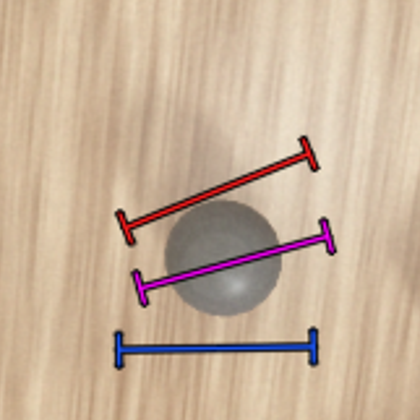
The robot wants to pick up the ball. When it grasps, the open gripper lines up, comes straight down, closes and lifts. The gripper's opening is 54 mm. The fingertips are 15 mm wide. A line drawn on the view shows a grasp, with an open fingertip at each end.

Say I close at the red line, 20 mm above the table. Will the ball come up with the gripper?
No.
